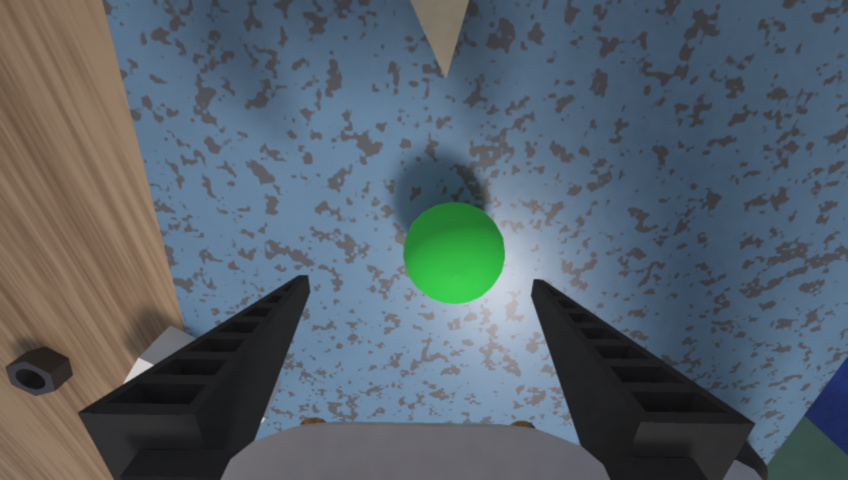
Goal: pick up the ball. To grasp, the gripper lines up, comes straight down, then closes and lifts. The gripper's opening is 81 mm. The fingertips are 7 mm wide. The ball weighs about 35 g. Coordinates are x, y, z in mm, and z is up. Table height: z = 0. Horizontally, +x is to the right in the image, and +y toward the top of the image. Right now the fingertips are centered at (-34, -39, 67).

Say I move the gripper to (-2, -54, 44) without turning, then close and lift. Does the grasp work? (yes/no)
no

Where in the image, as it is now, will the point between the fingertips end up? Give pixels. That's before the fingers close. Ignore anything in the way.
(494, 286)
